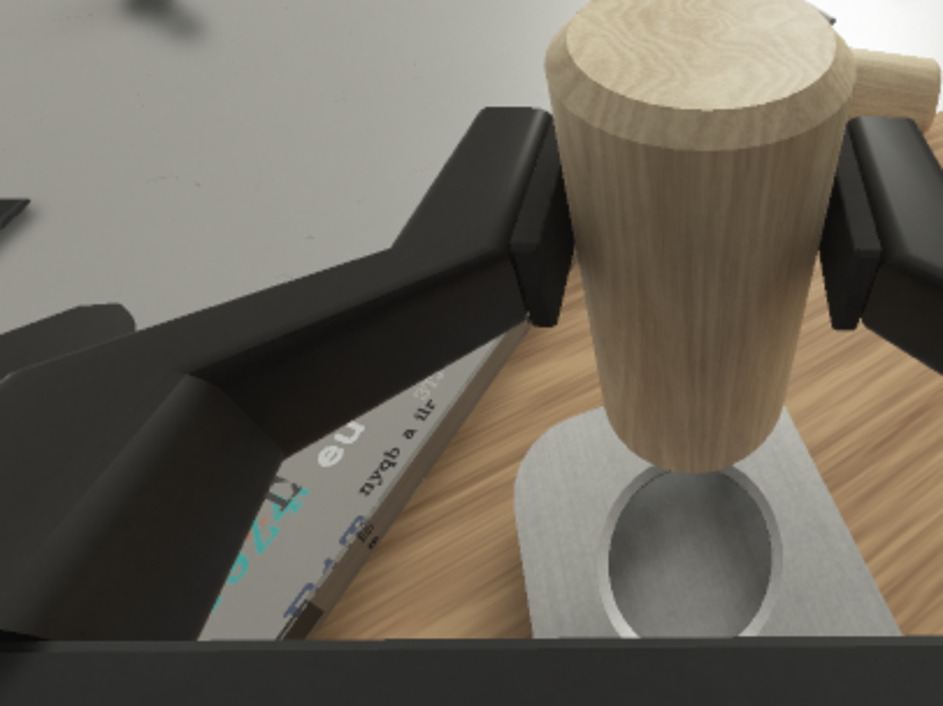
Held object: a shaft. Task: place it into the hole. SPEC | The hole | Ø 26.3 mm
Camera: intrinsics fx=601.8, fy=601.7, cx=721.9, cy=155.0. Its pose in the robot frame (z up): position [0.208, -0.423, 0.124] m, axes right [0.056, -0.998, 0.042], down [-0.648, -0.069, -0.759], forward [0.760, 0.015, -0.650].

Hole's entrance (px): [690, 549]
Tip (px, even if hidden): [694, 384]
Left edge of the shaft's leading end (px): [617, 383]
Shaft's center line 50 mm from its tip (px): [701, 101]
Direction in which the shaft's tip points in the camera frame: [-0.04, 0.76, 0.65]
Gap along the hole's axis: 29.3 mm
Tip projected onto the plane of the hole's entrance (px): [692, 469]
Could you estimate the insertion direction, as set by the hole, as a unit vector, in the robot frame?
[0.00, 0.00, -1.00]
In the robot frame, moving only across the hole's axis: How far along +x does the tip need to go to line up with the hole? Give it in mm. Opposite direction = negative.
-12.3
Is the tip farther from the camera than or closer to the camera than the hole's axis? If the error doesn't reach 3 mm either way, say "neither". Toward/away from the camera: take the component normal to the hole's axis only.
Farther
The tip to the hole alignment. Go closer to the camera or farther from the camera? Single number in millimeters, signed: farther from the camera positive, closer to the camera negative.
-12.3
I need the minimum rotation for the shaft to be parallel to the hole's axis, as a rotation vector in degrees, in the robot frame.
[0, 0, 0]
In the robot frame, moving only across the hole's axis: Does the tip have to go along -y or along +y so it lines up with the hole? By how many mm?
-y, 0.9 mm
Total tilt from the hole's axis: 0 degrees
